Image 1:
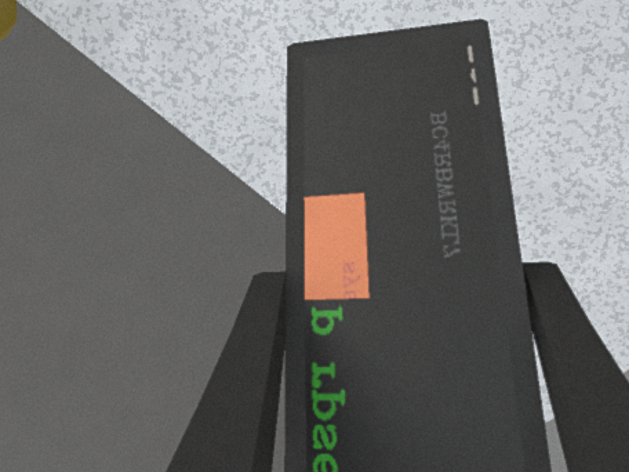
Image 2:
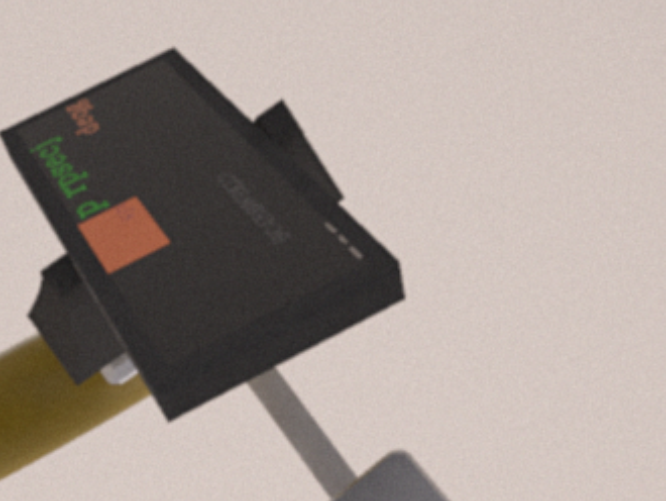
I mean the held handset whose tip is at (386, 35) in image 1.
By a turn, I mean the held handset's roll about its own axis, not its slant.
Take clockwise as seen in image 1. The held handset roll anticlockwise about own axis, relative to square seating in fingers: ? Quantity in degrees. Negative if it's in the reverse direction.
10
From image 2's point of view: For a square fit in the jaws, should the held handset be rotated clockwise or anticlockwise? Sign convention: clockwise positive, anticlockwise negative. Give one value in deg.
-10
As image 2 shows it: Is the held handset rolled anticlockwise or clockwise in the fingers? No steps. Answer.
clockwise
